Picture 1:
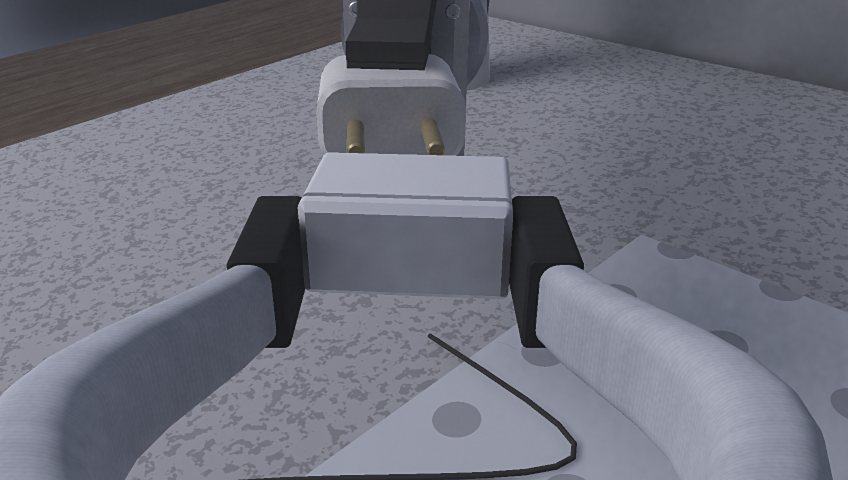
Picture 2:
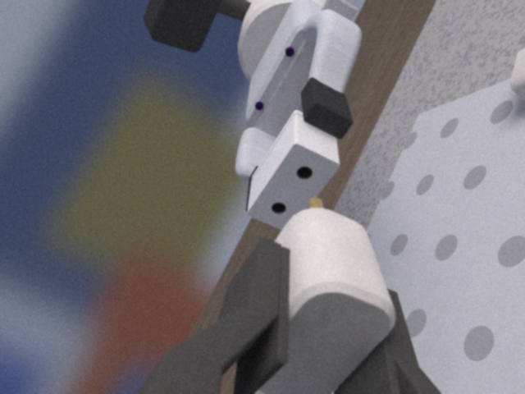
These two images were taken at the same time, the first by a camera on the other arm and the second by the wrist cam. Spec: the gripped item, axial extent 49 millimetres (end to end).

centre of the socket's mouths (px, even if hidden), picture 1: [415, 196]
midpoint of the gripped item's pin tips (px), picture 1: [396, 151]
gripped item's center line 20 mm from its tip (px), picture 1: [392, 124]
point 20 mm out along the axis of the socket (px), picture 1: [421, 161]
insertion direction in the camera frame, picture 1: [-0.07, 0.46, -0.89]
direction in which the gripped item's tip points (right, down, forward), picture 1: [0.08, 0.45, -0.89]
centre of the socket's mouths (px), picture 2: [291, 191]
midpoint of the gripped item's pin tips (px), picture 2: [299, 225]
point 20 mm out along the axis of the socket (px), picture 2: [290, 228]
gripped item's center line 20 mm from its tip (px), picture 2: [305, 266]
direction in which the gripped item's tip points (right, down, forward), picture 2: [-0.01, -0.52, 0.86]
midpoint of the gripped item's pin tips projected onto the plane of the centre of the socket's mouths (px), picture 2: [299, 178]
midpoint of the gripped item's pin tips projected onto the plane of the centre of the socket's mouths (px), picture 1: [384, 194]
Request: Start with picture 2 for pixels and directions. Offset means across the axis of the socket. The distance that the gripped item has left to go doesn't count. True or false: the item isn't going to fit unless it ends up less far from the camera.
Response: False
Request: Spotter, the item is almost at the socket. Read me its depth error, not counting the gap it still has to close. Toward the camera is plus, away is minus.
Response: +6 mm
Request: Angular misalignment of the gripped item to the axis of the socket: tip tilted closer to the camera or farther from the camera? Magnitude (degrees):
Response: 7° farther
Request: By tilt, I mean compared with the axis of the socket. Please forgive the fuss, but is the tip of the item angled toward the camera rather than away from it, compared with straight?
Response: No
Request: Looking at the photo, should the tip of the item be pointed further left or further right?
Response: It should be pointed further right.
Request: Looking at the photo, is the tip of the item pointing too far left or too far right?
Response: It's pointing too far left.
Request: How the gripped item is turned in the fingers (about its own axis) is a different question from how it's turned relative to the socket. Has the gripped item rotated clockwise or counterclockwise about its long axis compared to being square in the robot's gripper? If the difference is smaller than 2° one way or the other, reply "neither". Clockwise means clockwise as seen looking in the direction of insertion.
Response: neither
